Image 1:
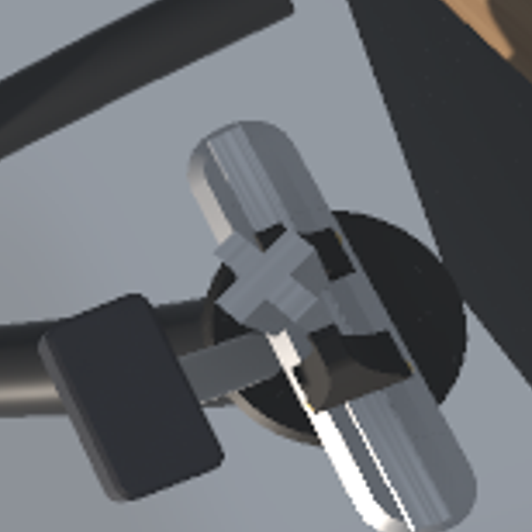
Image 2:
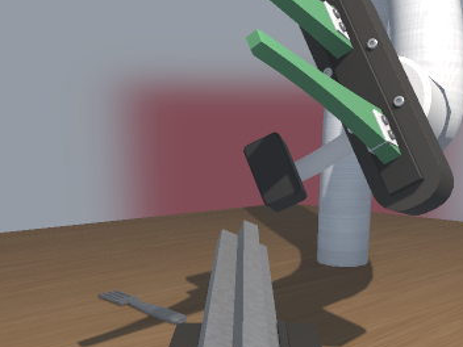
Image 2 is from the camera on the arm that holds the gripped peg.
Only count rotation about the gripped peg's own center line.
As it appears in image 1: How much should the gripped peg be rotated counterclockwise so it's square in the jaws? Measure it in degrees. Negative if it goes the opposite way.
-22
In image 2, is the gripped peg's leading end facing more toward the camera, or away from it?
away
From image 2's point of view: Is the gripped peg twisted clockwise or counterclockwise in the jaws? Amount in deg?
clockwise, 22 degrees
